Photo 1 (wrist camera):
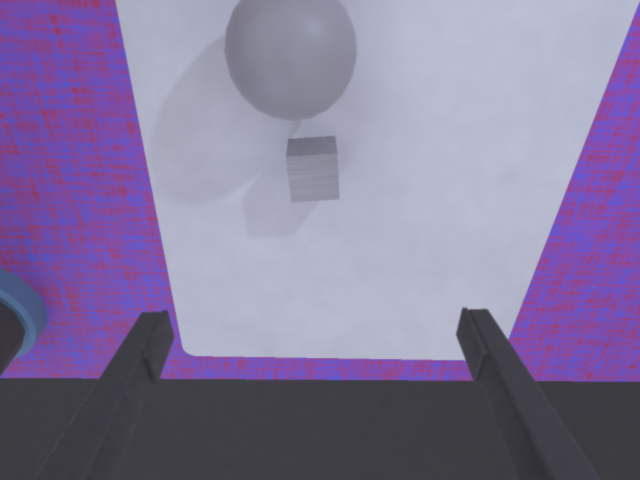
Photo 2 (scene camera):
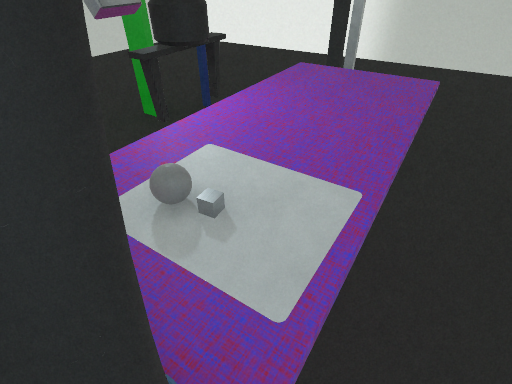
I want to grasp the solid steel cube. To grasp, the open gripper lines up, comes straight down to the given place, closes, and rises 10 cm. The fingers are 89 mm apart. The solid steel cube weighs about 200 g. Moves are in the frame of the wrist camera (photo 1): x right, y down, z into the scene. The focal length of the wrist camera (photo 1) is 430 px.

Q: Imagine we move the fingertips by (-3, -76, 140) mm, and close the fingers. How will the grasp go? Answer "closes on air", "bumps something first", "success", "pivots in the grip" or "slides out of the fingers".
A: success
